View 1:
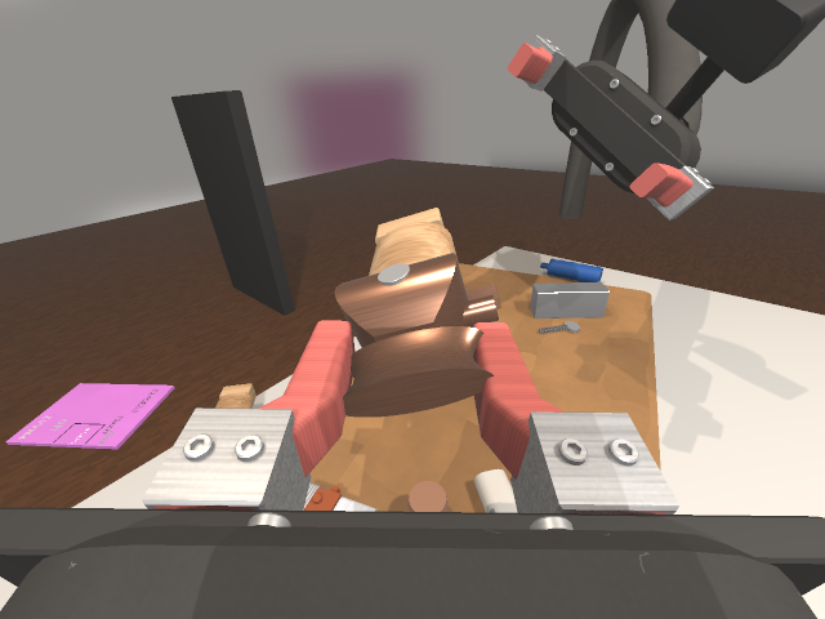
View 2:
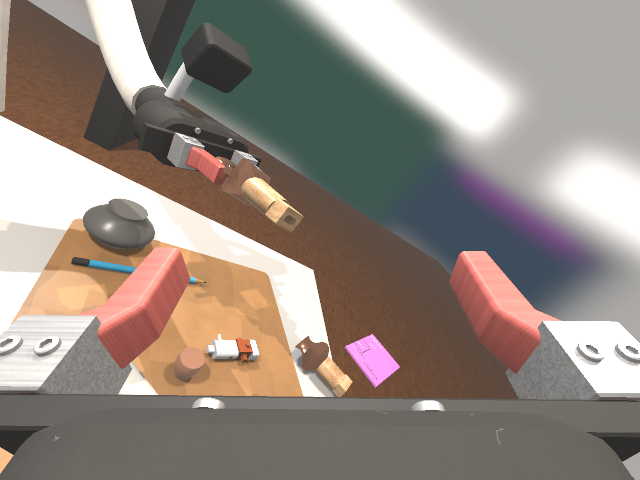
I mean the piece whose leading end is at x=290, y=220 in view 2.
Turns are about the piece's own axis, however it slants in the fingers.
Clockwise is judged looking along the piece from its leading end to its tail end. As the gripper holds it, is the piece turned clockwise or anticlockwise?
clockwise

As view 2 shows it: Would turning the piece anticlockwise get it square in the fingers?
yes

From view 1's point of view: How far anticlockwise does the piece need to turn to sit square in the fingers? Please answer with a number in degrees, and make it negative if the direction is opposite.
-18
